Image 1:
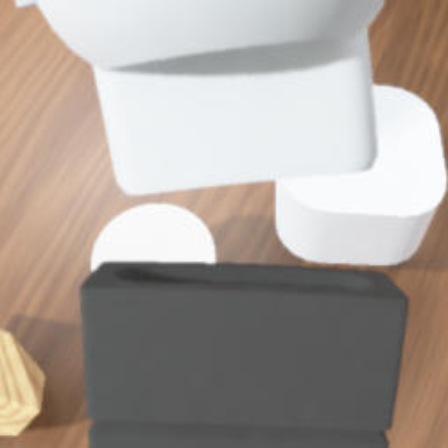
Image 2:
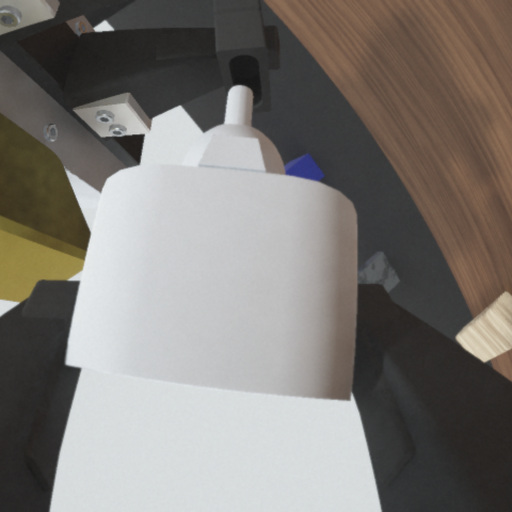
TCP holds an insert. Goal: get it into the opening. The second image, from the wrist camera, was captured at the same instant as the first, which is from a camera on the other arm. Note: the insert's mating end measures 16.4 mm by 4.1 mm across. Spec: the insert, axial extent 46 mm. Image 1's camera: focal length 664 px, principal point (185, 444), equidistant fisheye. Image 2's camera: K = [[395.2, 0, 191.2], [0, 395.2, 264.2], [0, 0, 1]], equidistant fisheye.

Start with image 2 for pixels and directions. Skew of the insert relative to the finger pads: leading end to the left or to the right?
Right

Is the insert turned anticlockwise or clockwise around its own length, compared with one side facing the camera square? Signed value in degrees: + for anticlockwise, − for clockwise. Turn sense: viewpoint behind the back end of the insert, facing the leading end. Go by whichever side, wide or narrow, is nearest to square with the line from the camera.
1.8

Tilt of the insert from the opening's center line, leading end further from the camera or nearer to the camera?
Further

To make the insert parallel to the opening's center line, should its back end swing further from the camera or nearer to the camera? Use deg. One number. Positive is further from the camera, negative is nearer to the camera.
9.0

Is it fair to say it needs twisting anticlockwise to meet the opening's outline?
Yes

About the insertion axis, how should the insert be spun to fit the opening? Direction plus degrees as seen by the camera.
CCW 7.4°

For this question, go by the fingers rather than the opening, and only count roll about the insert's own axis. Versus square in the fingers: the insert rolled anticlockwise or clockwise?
Anticlockwise

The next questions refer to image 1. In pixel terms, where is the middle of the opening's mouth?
(244, 276)

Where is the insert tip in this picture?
(246, 176)

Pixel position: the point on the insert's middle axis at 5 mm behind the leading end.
(235, 97)

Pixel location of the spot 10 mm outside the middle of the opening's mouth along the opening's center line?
(249, 126)

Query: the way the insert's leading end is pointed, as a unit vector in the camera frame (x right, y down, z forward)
[0.16, 0.82, 0.54]

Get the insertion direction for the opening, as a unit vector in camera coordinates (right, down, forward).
[-0.01, 0.89, 0.46]

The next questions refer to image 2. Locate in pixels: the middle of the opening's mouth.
(246, 84)

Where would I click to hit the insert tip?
(239, 115)

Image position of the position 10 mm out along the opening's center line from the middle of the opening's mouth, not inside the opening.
(250, 130)

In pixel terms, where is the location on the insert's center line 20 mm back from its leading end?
(229, 216)

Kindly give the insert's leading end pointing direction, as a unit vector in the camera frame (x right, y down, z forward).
[0.14, -0.94, 0.30]

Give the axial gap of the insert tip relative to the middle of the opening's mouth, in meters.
0.0068

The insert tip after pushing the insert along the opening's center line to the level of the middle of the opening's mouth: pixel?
(237, 84)

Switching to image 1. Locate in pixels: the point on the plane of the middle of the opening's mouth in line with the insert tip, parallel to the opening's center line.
(243, 281)
